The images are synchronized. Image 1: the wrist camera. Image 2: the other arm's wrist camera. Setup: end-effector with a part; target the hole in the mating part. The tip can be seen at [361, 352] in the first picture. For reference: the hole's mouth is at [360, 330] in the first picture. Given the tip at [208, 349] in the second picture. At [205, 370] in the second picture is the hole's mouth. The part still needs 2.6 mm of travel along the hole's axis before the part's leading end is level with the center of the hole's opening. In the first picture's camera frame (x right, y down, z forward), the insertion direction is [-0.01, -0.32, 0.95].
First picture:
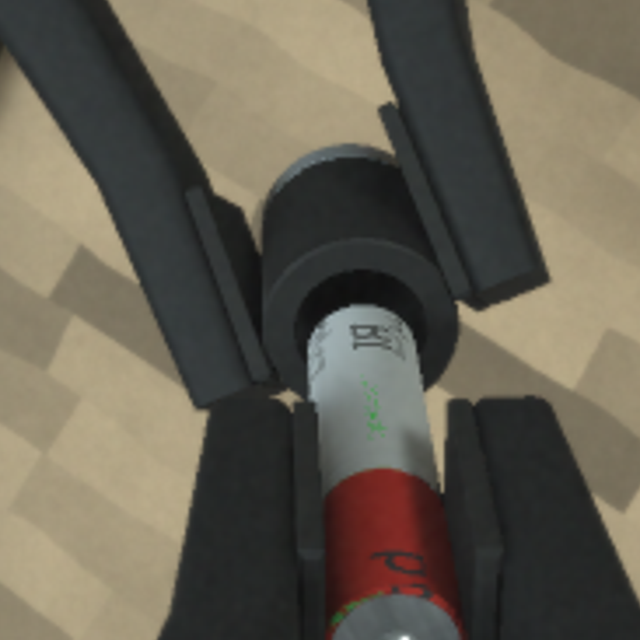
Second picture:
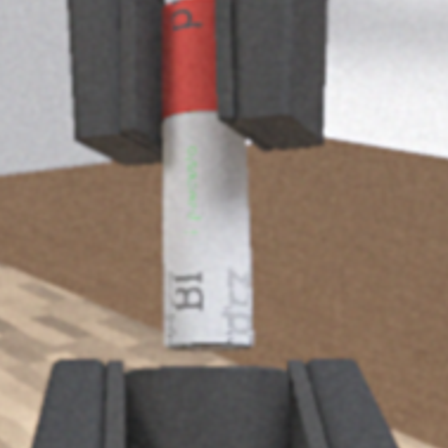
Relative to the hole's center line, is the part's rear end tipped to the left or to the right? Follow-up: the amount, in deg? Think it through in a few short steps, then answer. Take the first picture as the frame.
Tip at [361, 352]
30 mm back along its center line: [382, 535]
If it were straight, that would be at [382, 535]
The difference has a component of 0.1 px to the right
At about 12.46 px/mm, that's 0.1 / 12.46 = 0.0 mm
Its rear end leans asin(0.0 / 30) = 0° that way
=> 0°

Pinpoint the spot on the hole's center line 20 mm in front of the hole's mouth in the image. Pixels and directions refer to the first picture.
[373, 440]

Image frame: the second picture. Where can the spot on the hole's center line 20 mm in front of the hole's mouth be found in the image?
[202, 205]

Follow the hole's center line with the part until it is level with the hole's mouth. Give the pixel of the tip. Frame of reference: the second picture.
[209, 370]

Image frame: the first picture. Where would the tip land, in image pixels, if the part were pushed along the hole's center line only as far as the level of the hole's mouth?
[360, 339]

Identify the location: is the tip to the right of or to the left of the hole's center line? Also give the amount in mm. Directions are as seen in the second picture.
0.4 mm right

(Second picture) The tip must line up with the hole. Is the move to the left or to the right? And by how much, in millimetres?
0.4 mm left
